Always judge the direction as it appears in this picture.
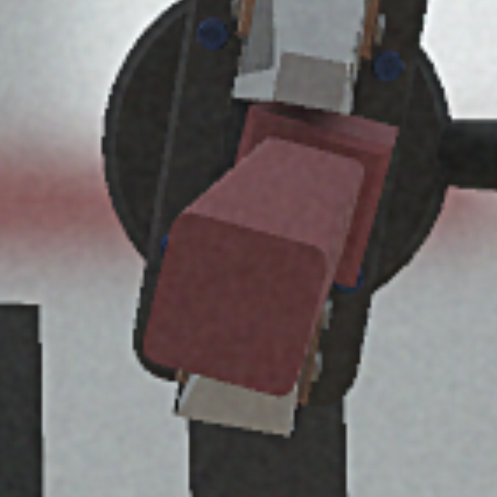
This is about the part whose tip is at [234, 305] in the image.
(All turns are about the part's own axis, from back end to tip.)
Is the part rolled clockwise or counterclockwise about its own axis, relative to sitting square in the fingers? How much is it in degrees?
Clockwise, 5 deg
